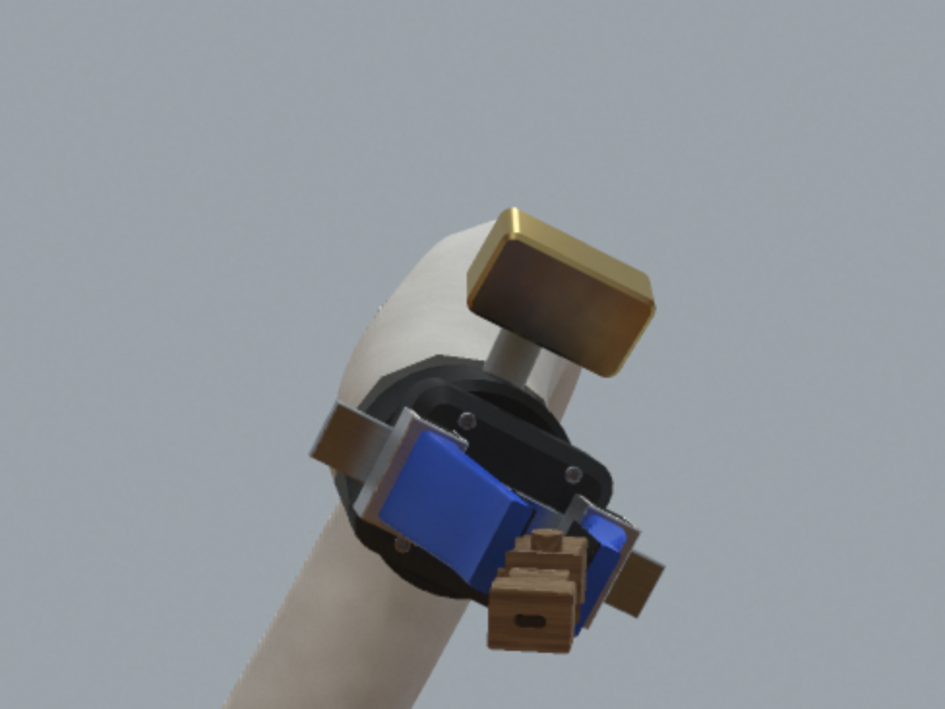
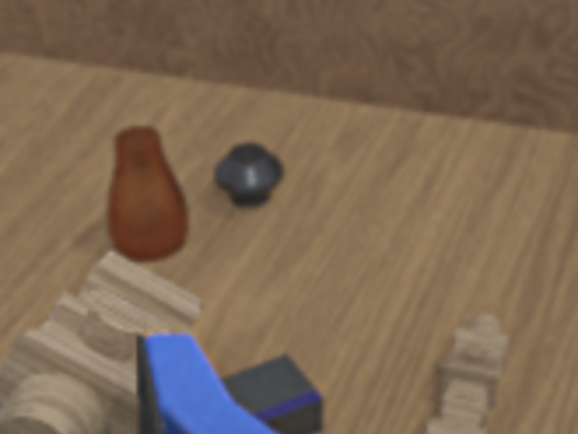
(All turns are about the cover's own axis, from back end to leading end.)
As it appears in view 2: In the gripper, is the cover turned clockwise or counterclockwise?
Clockwise
